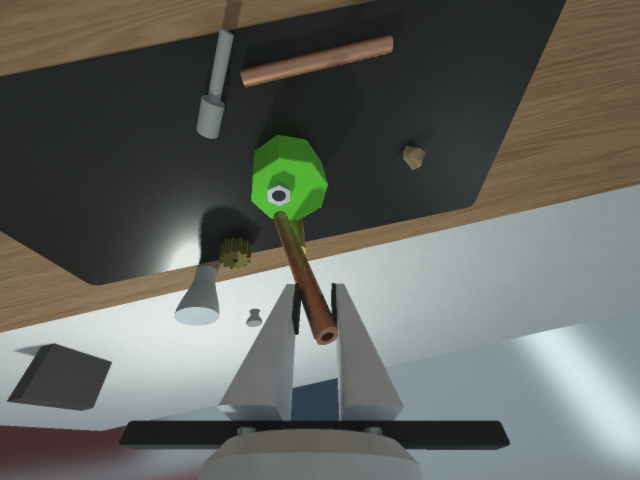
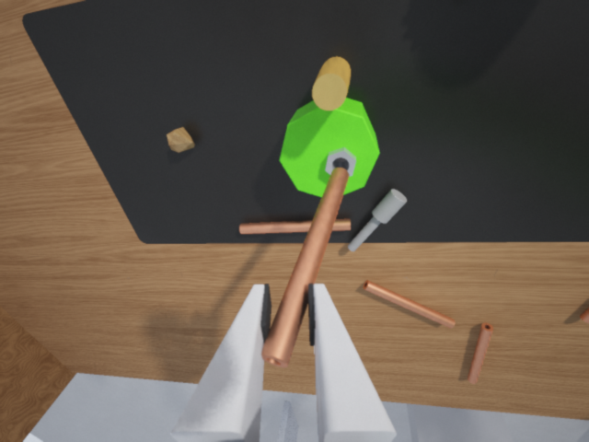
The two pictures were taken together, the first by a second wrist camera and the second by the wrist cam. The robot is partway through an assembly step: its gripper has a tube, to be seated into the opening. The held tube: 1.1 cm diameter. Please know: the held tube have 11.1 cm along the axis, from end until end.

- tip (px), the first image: (280, 216)
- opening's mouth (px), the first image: (279, 196)
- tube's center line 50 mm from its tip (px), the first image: (294, 252)
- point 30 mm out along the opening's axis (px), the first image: (280, 219)
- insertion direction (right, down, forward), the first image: [-0.16, -0.71, 0.69]
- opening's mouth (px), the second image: (340, 165)
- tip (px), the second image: (340, 174)
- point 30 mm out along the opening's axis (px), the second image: (338, 186)
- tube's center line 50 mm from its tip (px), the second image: (318, 236)
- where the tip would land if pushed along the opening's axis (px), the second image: (341, 160)
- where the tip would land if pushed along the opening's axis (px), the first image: (279, 199)
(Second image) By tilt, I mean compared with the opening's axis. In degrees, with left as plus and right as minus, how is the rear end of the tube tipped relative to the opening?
+10°
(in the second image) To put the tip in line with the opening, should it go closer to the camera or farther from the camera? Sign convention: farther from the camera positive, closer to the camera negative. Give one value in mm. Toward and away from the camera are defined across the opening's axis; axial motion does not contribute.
4
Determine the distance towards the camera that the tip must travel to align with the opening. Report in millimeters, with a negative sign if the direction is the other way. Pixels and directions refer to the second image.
-4
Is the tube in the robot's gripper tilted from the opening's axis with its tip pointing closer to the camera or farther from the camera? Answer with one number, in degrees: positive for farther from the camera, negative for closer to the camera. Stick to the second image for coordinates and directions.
-14
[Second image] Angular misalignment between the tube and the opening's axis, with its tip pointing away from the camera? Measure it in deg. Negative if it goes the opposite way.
-14
